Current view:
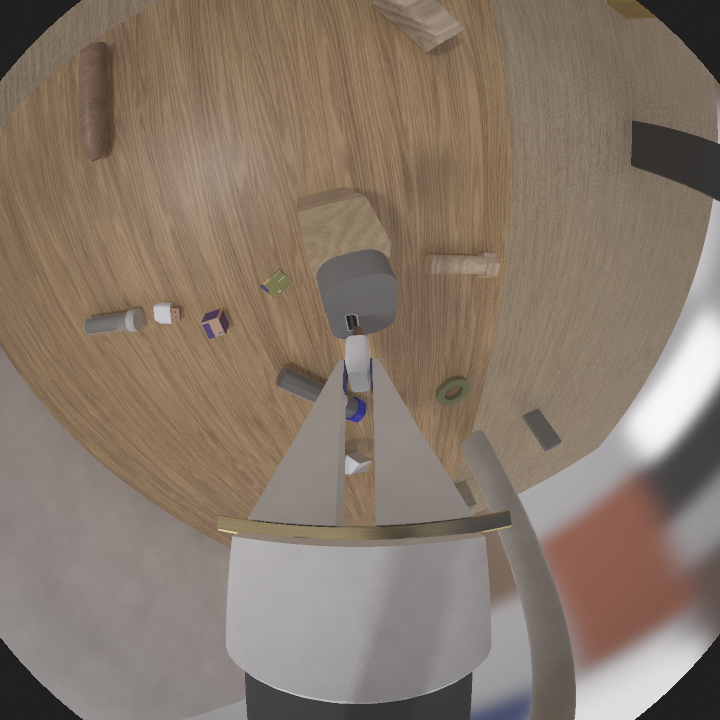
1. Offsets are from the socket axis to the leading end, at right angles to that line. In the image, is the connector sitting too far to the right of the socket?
Yes
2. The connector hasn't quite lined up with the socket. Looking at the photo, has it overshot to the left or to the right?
It has overshot to the right.
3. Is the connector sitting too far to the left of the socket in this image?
No
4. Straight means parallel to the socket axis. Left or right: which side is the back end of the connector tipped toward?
Left
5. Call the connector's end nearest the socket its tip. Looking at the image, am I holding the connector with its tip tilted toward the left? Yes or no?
No
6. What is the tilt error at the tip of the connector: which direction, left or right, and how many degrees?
Right, 12°
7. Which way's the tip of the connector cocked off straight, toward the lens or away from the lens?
Away
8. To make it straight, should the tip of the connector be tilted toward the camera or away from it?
The tip should be tilted 17° toward the camera.
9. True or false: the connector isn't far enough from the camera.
True
